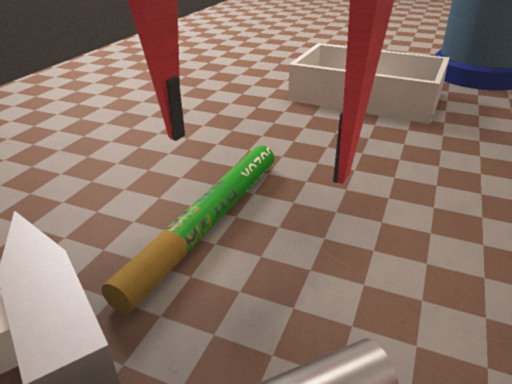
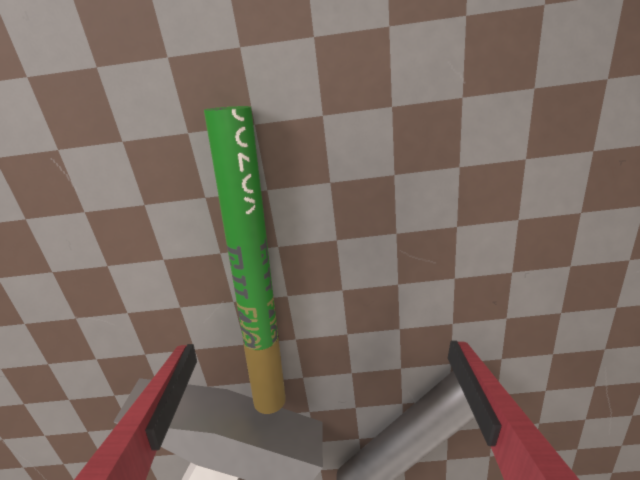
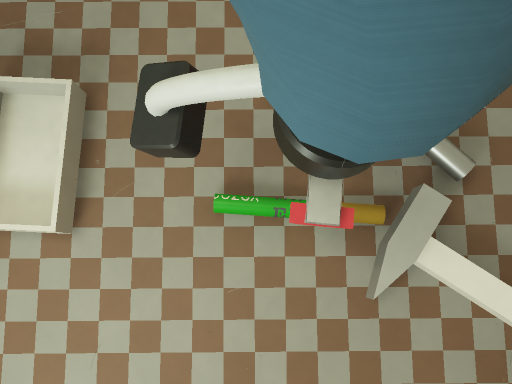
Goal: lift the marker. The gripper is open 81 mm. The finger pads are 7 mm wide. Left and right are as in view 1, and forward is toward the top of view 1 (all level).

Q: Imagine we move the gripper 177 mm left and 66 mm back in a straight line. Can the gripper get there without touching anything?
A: Yes
